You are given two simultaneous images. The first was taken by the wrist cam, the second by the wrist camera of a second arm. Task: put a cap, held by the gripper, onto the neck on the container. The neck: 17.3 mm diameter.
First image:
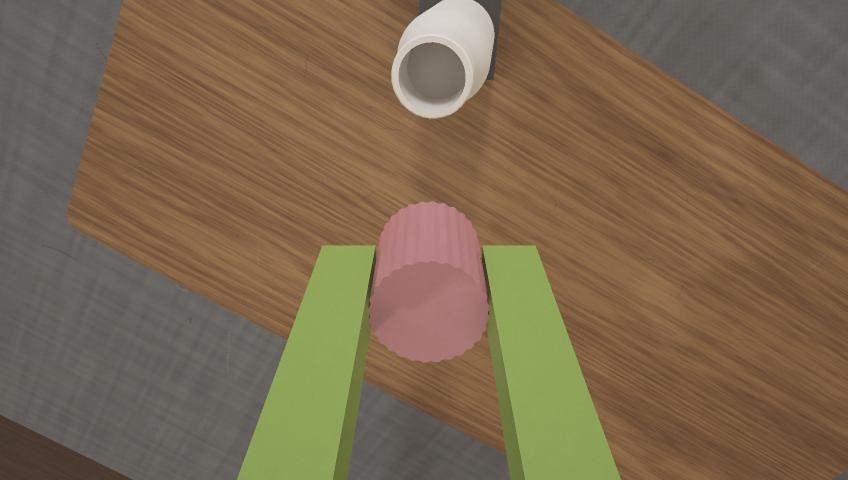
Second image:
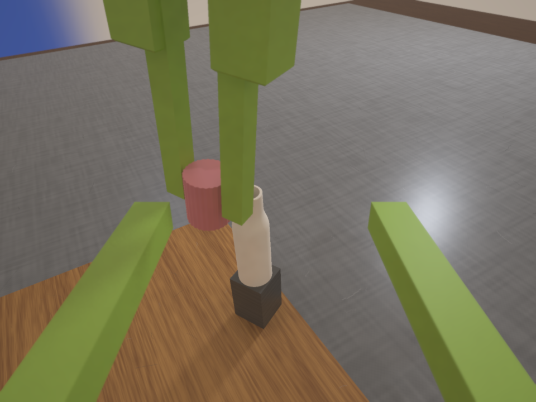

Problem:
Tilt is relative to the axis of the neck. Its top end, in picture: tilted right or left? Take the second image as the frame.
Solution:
right
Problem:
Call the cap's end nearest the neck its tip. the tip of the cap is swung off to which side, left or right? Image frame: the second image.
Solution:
left
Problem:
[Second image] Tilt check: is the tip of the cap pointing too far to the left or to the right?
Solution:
left
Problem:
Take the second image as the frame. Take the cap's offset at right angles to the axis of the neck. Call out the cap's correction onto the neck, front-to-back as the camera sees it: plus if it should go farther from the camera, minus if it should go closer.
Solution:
+27.5 mm
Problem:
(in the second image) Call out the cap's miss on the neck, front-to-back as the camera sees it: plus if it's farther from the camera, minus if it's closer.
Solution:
-27.5 mm
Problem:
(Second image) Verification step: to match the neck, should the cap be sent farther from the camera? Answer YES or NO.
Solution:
YES
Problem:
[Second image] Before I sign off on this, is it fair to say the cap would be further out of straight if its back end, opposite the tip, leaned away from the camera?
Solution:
No
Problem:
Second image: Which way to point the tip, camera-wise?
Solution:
Toward the camera.
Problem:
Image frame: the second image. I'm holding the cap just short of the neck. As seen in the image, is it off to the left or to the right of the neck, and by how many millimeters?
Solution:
To the left, 21.5 mm
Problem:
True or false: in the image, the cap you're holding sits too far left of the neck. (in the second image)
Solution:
True
